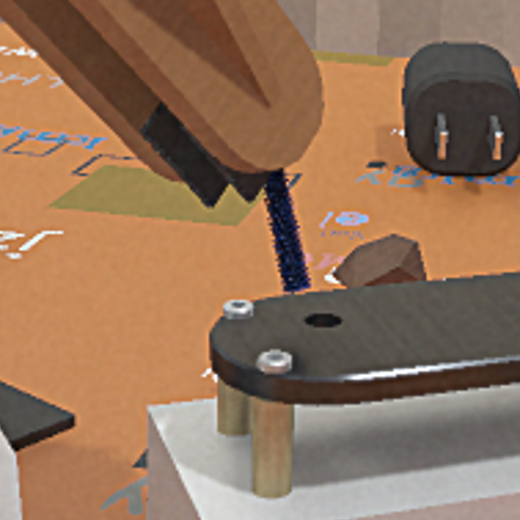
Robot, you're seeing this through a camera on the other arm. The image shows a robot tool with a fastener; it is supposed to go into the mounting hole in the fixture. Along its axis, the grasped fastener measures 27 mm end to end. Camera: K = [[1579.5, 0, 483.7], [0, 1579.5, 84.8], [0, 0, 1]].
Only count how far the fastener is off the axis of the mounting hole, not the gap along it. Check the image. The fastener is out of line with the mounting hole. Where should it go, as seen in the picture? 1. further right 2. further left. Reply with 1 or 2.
1
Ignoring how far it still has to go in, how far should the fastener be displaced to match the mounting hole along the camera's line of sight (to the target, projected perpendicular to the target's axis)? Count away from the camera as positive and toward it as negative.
+1.5 mm
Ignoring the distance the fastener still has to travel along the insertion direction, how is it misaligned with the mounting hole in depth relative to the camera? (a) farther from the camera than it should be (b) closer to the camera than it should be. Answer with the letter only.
b
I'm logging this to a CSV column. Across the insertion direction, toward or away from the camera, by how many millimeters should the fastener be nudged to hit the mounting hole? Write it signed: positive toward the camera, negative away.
-1.5
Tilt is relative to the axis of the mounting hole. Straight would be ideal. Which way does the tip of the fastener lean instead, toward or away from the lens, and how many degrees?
Toward the lens, 13°
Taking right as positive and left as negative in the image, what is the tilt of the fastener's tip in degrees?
14°
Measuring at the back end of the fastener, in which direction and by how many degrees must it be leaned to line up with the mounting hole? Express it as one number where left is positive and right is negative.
-14°
